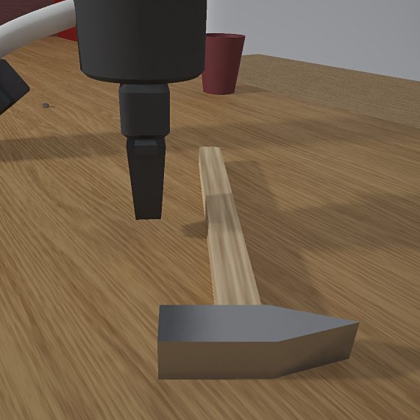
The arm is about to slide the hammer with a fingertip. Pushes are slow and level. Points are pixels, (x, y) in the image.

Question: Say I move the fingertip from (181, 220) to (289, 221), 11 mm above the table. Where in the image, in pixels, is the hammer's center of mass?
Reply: (233, 312)

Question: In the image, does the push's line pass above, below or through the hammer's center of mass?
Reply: Above it

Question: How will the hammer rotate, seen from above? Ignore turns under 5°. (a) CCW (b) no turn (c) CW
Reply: c
